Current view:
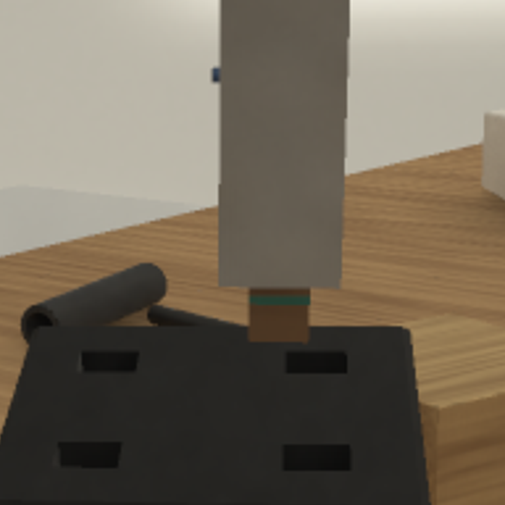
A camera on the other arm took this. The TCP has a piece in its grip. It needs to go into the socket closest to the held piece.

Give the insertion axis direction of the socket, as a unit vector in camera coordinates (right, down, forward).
[0.06, 0.87, 0.50]

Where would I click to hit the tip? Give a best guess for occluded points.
[278, 335]

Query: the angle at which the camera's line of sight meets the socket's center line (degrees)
56.7°

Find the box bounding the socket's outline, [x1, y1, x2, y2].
[282, 443, 351, 471]

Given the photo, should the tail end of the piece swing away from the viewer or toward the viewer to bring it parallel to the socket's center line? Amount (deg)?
Toward, 9.8°

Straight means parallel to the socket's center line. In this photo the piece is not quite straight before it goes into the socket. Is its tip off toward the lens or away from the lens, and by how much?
Toward the lens, 9.8°

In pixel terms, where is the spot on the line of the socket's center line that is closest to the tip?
[317, 361]

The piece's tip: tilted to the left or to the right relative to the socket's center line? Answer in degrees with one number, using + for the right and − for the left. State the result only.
-1.1

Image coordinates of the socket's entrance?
[316, 457]

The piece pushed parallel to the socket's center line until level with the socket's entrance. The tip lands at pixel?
[279, 429]

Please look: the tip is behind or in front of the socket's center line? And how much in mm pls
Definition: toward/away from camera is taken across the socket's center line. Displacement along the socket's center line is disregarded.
Behind, 4 mm

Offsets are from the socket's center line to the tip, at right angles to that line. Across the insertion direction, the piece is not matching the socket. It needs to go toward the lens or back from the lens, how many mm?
Toward the lens, 4 mm.

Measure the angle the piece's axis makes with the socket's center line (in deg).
9.8°
